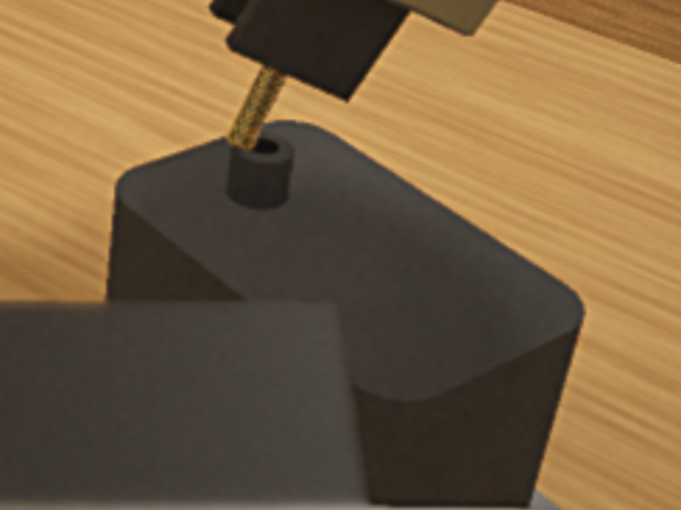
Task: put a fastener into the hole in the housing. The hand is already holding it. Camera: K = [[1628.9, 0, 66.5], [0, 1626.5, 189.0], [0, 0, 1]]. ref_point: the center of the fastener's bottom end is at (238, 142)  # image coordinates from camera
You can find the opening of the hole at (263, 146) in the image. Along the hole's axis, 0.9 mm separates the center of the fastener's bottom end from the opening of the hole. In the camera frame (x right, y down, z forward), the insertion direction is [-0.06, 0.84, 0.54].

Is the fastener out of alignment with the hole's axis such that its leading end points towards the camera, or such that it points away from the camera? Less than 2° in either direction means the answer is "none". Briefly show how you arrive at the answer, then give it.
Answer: If it were straight, the fastener would be seen about 60° from end-on
It's seen about 70° from end-on
Its rear end leans 70 - 60 = 10° away from the camera, so its leading end points towards the camera
So: Towards

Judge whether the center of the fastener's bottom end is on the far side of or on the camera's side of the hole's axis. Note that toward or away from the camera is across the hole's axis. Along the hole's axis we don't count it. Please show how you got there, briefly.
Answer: Leading end at (238, 142), hole at (263, 146)
Gap along the axis ≈ 0.9 mm
Pushed straight in, it lands at (237, 147)
Its miss has a component of 4.8 px towards the camera
Scale that way ≈ 3.01 px/mm
Offset = 4.8 / 3.01 = 1.6 mm
So: Camera's side

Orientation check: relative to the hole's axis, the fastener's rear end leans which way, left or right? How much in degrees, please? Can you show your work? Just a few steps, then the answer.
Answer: Leading end at (238, 142)
10 mm back along its center line: (263, 92)
If it were straight, that would be at (245, 91)
The difference has a component of 18.6 px right
At about 6.07 px/mm, that's 18.6 / 6.07 = 3.1 mm
Its rear end leans asin(3.1 / 10) = 18° that way, so its leading end points left
So: Right, 18°
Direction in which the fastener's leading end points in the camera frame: [-0.38, 0.83, 0.41]
